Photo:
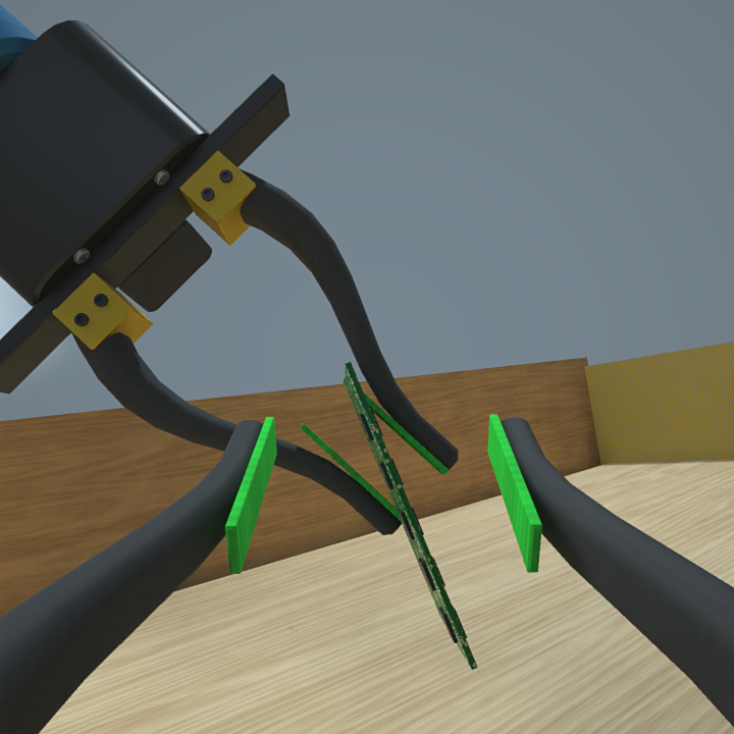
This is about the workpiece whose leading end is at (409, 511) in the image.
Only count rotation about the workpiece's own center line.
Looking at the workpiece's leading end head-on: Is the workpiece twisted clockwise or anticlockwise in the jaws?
Clockwise

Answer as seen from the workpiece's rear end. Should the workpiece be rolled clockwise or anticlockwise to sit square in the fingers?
Clockwise

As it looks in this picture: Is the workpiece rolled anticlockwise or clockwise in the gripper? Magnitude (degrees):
25 deg clockwise
